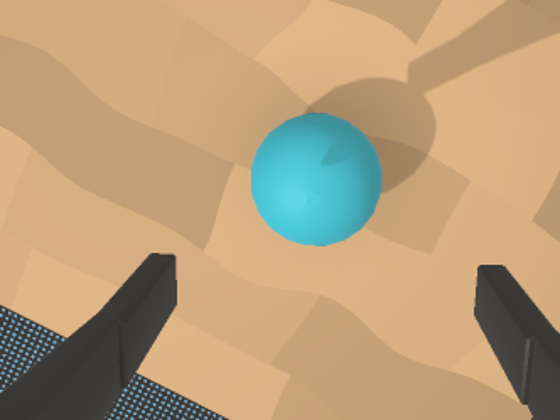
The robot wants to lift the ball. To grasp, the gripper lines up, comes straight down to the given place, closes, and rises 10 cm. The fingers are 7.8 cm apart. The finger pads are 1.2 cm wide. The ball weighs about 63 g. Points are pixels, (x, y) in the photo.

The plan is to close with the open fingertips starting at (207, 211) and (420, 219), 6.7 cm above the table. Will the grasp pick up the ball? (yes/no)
no
